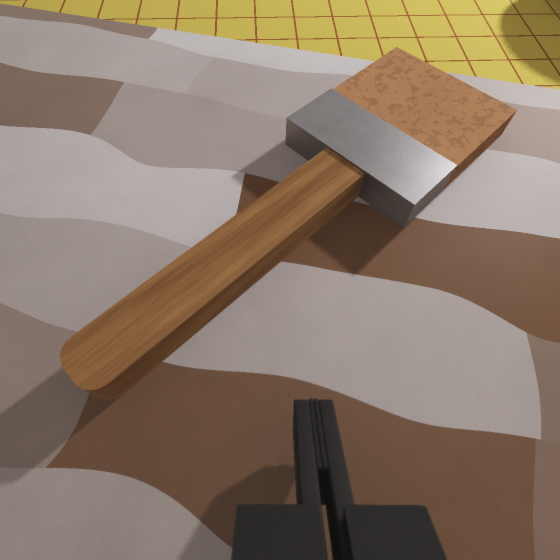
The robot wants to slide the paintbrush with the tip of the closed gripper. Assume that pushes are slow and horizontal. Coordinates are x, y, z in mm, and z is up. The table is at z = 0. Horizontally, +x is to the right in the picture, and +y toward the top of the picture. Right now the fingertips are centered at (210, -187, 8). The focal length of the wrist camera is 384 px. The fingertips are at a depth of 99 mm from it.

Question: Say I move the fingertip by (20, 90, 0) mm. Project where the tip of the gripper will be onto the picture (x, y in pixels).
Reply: (355, 162)

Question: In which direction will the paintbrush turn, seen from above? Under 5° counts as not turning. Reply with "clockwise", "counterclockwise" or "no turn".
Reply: no turn

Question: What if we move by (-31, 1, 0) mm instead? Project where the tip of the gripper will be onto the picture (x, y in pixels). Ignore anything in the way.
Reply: (190, 410)

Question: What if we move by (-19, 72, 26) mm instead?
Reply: (243, 137)
